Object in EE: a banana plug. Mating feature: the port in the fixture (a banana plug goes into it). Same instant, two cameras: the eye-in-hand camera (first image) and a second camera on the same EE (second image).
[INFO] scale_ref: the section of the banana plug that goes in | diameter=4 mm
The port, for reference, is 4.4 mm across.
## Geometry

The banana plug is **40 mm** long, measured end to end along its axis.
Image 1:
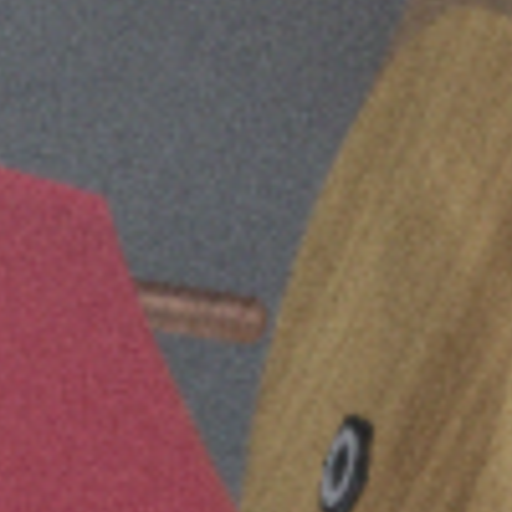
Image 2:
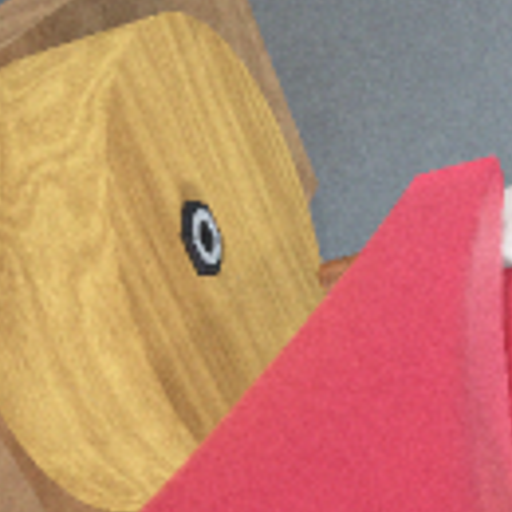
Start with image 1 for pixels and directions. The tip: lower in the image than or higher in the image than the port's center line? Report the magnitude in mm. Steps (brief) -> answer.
Tip at (261, 321), port at (339, 467)
Gap along the axis ≈ 11.2 mm
Pushed straight in, it lands at (383, 353)
Its miss has a component of 120.6 px up in the image
Scale that way ≈ 11.62 px/mm
Offset = 120.6 / 11.62 = 10.4 mm
Final answer: higher, 10.4 mm

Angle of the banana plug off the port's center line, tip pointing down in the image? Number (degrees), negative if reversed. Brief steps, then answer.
Tip at (261, 321)
10 mm back along its center line: (145, 303)
If it were straight, that would be at (147, 290)
The difference has a component of 13.1 px down in the image
At about 12.15 px/mm, that's 13.1 / 12.15 = 1.1 mm
Its rear end leans asin(1.1 / 10) = 6° that way, so its tip points up in the image
Final answer: -6

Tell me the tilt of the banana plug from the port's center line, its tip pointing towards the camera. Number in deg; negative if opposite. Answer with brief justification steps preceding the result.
If it were straight, the banana plug would be seen about 75° from end-on
It's seen about 74° from end-on
Its rear end leans 75 - 74 = 1° closer to the camera, so its tip points farther from the camera
Final answer: -1

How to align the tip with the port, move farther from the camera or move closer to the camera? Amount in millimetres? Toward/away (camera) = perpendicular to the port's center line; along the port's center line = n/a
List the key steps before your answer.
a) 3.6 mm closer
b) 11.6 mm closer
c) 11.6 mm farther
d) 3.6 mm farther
Image 1: tip at (261, 321), port at (339, 467)
Image 2: tip at (323, 278), port at (206, 236)
Let g be the gap along the axis, d the offset away from image 1's camera, and s the offset downward in image 1
s ≈ -10.4 mm
In image 1 it looks 9.3 mm out along the axis: 0.95 g + 0.32 d + 0.01 s = 9.3
In image 2 it looks 8.6 mm across the axis (down is positive): -0.85 d - 0.53 s = 8.6
Solving: g = 11.1 mm, d = -3.6 mm
Final answer: d
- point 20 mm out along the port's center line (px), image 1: (119, 412)
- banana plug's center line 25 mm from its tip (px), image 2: (506, 228)
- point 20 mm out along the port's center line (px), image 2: (355, 200)
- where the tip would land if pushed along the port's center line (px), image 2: (244, 296)

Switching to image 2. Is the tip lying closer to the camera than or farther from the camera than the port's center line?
farther

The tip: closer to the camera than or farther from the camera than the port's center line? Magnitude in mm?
farther, 7.1 mm

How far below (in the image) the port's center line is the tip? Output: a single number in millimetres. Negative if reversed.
8.4

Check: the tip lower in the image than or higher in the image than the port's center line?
lower
